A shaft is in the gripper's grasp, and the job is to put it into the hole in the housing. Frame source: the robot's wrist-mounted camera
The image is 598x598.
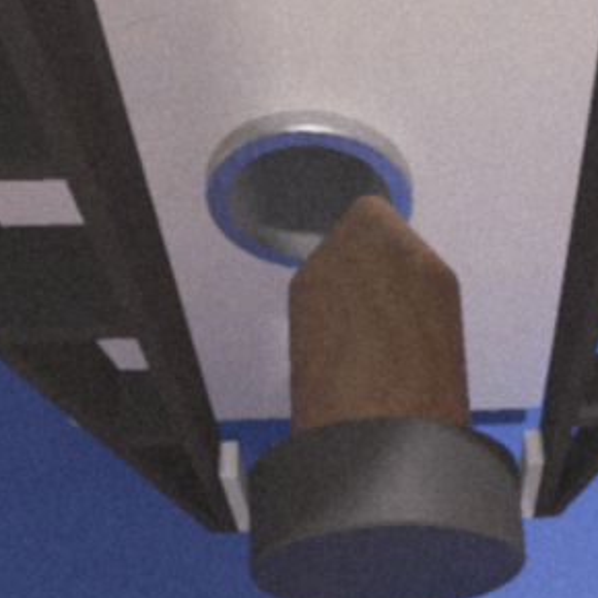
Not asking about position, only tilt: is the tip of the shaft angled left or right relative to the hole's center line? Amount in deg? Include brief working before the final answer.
Tip at (370, 207)
50 mm back along its center line: (387, 525)
If it were straight, that would be at (385, 513)
The difference has a component of 2.0 px right
At about 7.63 px/mm, that's 2.0 / 7.63 = 0.3 mm
Its back end leans asin(0.3 / 50) = 0° that way
Answer: 0 degrees
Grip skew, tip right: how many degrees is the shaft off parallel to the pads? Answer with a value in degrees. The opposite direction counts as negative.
0
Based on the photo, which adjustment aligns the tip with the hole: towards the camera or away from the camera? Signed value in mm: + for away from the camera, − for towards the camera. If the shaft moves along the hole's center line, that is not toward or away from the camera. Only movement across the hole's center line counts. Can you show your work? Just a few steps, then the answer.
Tip at (370, 207), hole at (311, 205)
Gap along the axis ≈ 8.4 mm
Pushed straight in, it lands at (367, 162)
Its miss has a component of 43.3 px towards the camera
Scale that way ≈ 4.65 px/mm
Offset = 43.3 / 4.65 = 9.3 mm
Answer: 9.3
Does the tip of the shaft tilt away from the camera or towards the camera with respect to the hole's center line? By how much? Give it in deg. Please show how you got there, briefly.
Tip at (370, 207)
50 mm back along its center line: (387, 525)
If it were straight, that would be at (385, 513)
The difference has a component of 12.6 px away from the camera
At about 3.33 px/mm, that's 12.6 / 3.33 = 3.8 mm
Its back end leans asin(3.8 / 50) = 4° that way, so its tip points towards the camera
Answer: 4 degrees towards
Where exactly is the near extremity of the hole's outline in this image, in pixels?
(306, 145)
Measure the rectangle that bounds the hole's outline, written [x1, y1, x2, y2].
[227, 145, 392, 258]
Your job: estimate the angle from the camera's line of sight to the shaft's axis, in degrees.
53
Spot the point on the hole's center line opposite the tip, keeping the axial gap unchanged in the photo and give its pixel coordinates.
(312, 249)
